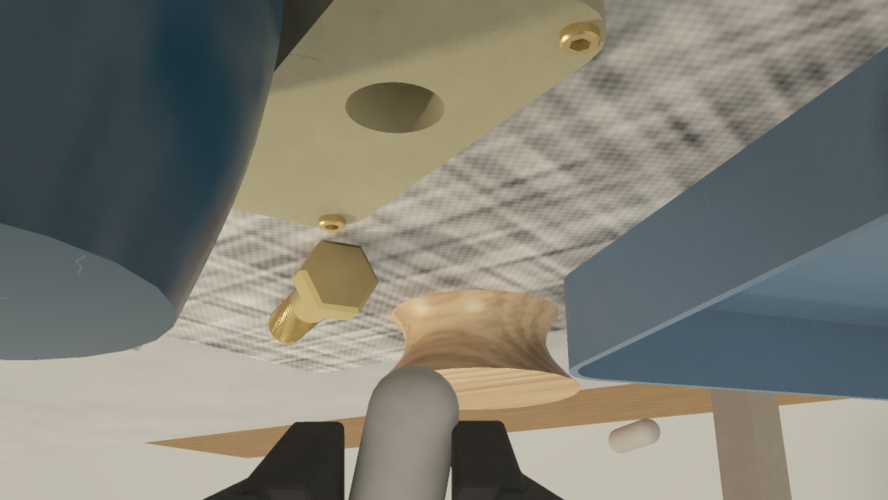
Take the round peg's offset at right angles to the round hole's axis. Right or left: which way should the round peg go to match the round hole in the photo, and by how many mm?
Left, 4.7 mm
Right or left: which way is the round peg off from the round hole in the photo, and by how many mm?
Right, 4.7 mm
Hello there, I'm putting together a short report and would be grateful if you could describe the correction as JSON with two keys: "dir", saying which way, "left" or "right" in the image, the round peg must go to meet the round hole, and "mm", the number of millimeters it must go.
{"dir": "left", "mm": 4.7}
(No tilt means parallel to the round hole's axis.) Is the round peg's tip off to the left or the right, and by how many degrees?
The right, 10°
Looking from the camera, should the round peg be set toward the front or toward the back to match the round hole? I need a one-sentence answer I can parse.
It should be set toward the front.
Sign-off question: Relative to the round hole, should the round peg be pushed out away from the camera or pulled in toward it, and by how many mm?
In toward the camera, 17.7 mm
